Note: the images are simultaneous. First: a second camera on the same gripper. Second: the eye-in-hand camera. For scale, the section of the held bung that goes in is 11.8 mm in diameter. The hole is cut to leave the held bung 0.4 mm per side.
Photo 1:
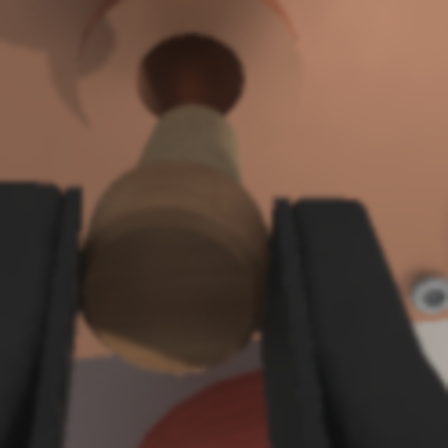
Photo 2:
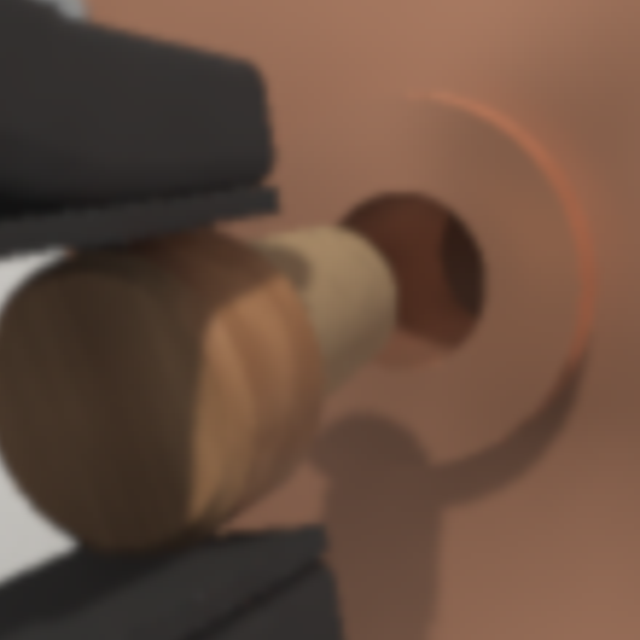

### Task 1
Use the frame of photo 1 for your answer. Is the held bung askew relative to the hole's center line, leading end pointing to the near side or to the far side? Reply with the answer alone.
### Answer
far side

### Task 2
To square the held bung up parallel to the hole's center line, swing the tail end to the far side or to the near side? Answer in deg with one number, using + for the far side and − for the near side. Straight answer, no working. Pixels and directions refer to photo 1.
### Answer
5

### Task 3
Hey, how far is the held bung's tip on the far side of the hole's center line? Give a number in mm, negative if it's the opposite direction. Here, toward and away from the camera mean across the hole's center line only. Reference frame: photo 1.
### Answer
0.0

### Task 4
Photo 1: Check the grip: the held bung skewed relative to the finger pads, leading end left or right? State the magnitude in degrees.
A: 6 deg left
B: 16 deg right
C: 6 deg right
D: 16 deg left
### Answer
C
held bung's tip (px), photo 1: (193, 145)
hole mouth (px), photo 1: (190, 81)
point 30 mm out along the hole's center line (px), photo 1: (199, 255)
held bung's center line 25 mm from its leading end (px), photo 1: (169, 293)
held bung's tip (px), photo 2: (330, 298)
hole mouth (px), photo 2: (401, 280)
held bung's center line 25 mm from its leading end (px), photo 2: (112, 407)
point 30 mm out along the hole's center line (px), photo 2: (203, 330)
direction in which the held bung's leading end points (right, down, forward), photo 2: [0.36, -0.17, 0.92]
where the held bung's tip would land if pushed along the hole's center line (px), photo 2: (402, 280)
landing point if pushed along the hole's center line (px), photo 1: (190, 81)
